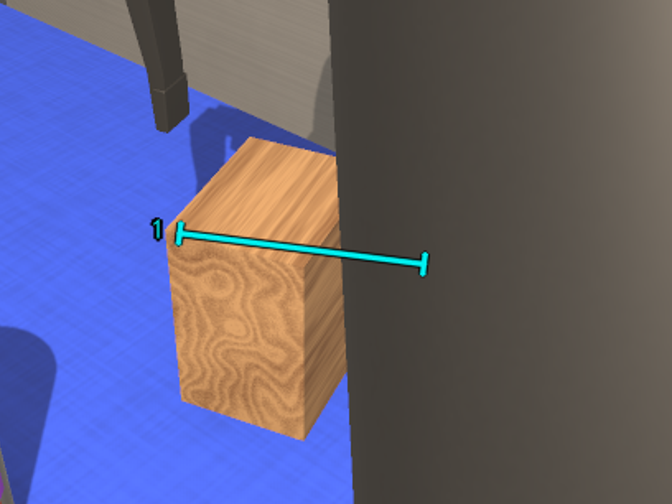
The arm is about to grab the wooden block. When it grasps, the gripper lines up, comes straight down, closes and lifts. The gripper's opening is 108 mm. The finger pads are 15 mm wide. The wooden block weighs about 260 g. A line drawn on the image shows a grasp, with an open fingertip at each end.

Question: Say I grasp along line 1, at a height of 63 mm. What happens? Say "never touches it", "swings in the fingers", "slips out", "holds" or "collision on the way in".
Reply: holds
